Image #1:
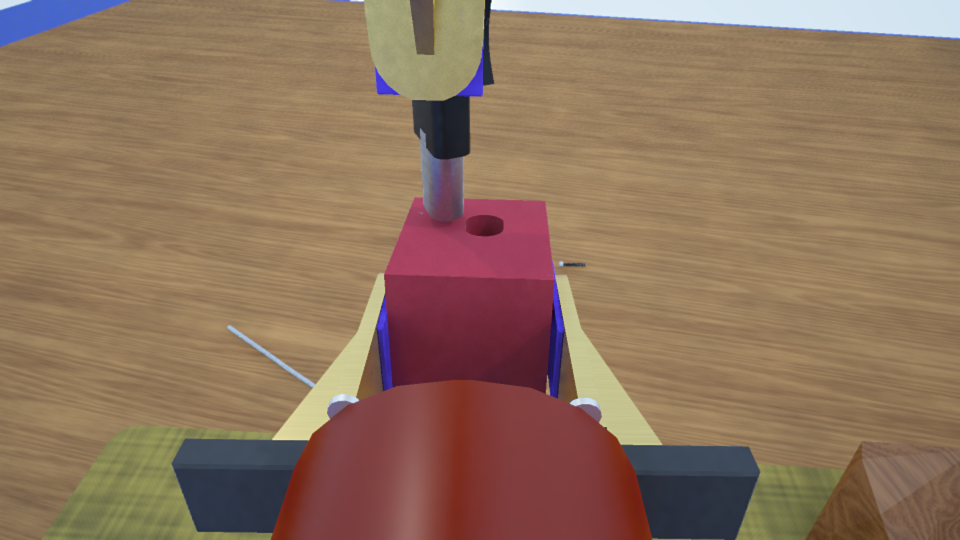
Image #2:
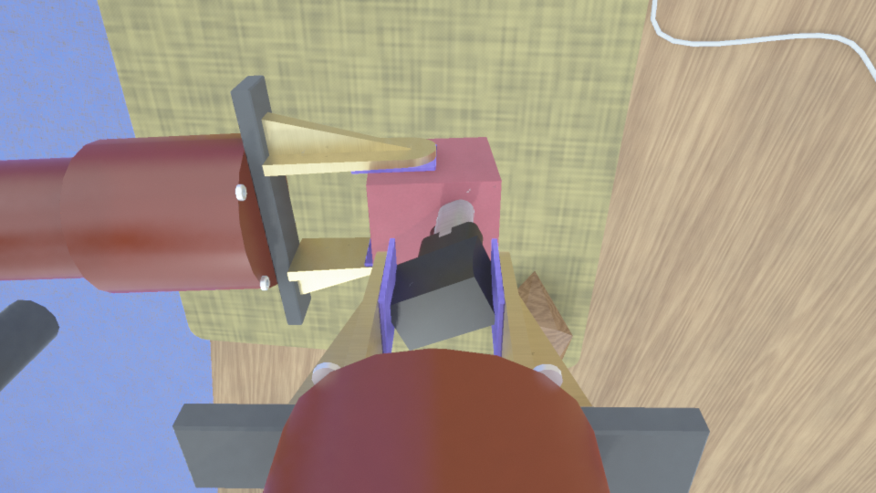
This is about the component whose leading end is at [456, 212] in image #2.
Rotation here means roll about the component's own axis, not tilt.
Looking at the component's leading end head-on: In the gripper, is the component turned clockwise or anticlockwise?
Clockwise
